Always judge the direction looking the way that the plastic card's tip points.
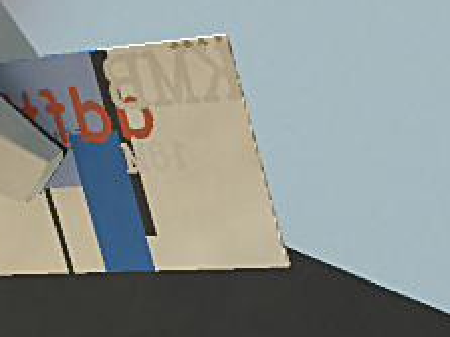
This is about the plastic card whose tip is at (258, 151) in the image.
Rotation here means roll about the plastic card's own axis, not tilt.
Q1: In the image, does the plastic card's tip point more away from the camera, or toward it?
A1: toward

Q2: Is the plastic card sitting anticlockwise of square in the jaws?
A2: yes

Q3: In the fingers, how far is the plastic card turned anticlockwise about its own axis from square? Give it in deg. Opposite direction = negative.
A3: 7
